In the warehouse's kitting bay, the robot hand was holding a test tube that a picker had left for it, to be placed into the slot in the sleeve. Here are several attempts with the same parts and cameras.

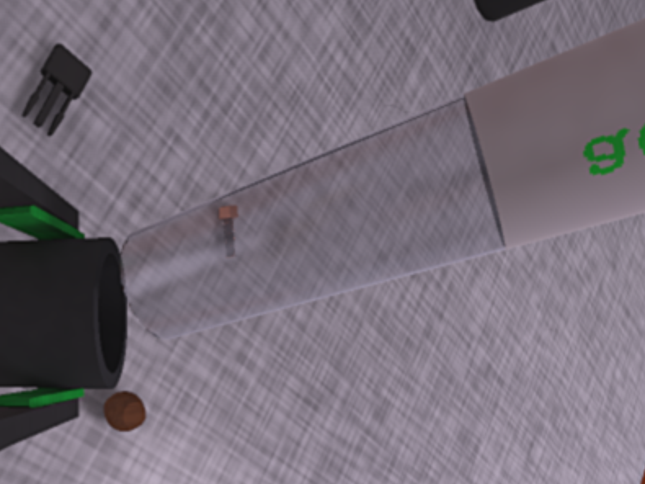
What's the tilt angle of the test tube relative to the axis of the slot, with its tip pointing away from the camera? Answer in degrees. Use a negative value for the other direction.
+23
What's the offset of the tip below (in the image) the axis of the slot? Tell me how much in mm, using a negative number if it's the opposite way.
-6.0
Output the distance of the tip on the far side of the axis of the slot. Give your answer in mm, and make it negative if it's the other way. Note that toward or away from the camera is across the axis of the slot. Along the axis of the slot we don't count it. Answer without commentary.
-5.0

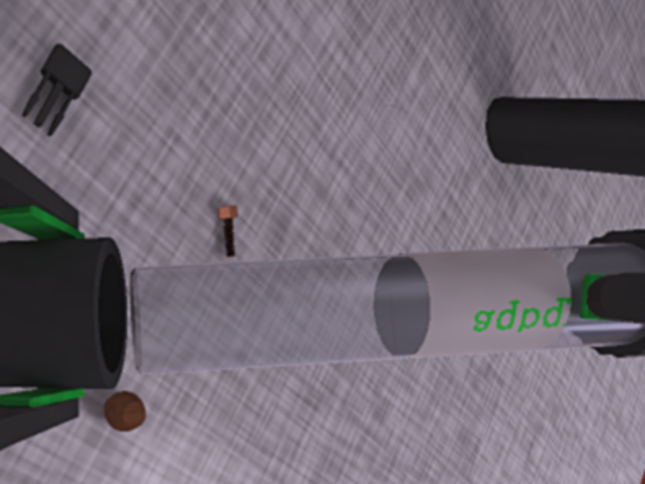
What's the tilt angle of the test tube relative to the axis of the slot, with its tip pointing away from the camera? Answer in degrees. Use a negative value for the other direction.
-13
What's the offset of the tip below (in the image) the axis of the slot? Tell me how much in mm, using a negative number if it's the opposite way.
+1.8
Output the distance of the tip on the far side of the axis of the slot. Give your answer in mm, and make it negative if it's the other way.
-1.2

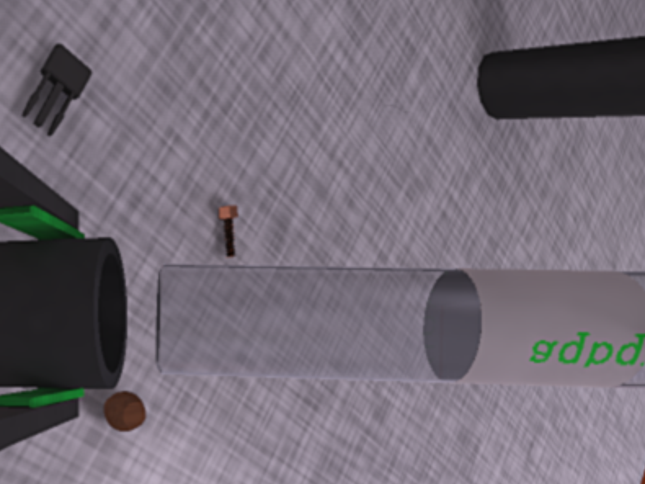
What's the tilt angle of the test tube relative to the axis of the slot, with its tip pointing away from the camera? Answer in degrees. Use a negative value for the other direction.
-6
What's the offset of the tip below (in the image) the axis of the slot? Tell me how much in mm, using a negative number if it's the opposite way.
+1.3
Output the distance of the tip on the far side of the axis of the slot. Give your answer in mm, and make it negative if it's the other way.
-2.8

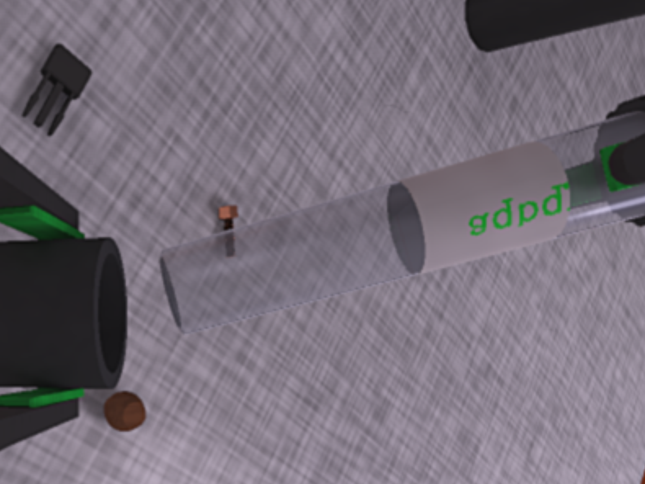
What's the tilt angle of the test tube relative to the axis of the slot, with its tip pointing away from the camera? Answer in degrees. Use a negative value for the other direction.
0
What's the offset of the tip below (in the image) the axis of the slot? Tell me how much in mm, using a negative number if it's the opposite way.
-4.8
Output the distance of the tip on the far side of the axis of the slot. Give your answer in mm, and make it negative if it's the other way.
+27.3

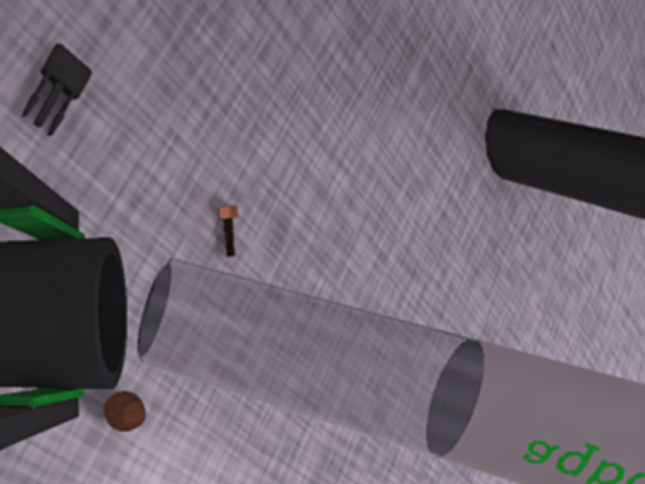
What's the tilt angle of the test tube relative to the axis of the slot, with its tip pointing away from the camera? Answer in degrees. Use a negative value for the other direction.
+4
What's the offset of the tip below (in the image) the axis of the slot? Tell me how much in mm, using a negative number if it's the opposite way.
-0.7
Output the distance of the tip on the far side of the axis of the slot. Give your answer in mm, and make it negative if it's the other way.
-2.6
